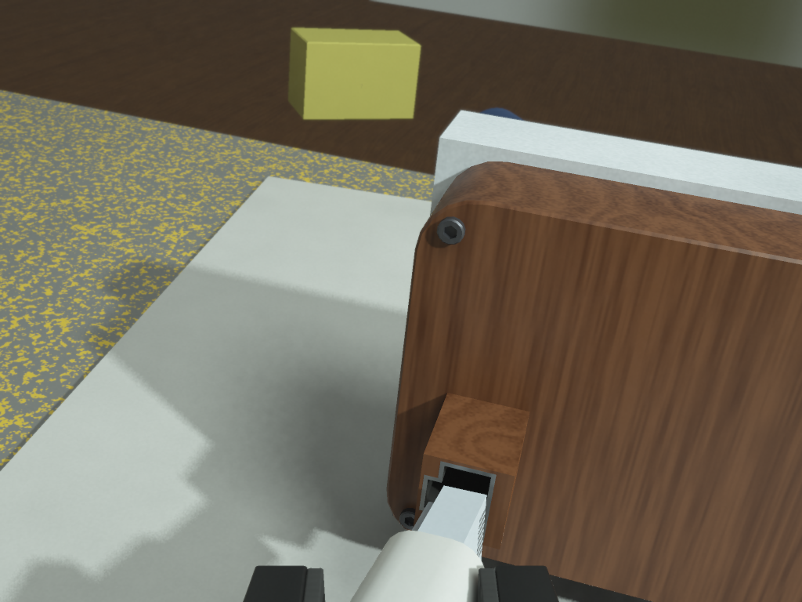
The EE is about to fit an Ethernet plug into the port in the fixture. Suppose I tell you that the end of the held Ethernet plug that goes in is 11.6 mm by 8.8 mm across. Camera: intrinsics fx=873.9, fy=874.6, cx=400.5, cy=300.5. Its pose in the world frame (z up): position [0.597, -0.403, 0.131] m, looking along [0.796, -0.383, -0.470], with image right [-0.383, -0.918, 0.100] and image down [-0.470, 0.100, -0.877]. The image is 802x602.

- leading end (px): (463, 522)
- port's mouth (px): (462, 502)
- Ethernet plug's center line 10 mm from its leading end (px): (444, 560)
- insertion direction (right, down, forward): [0.25, -0.43, 0.86]
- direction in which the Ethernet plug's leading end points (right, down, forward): [0.33, -0.30, 0.90]
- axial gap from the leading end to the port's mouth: 4 mm
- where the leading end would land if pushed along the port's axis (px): (467, 507)
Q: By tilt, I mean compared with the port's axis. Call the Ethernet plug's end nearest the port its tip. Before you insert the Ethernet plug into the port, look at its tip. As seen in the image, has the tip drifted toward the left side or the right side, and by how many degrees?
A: The right side, 6 degrees
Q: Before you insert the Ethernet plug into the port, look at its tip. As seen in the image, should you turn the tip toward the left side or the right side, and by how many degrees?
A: The left side, 6 degrees
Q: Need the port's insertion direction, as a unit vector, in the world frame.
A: [0.79, -0.61, 0.00]
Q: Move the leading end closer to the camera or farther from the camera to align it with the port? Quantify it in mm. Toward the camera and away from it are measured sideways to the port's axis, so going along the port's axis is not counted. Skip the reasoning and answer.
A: 1 mm closer
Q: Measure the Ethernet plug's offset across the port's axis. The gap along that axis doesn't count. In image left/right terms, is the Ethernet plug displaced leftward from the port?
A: No
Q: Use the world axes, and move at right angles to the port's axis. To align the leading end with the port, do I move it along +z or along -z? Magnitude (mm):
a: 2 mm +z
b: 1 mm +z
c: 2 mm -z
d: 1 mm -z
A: b
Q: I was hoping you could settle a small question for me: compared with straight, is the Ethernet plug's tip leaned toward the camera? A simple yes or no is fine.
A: No
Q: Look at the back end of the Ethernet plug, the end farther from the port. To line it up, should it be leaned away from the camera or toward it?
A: Away
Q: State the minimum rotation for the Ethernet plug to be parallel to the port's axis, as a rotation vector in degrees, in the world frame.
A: [-4, -6, 5]
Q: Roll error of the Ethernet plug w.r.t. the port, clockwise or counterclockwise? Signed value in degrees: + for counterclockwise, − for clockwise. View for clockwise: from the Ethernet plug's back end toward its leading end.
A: 6
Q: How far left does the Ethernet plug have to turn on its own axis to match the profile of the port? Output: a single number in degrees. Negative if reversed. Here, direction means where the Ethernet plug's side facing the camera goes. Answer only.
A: -6
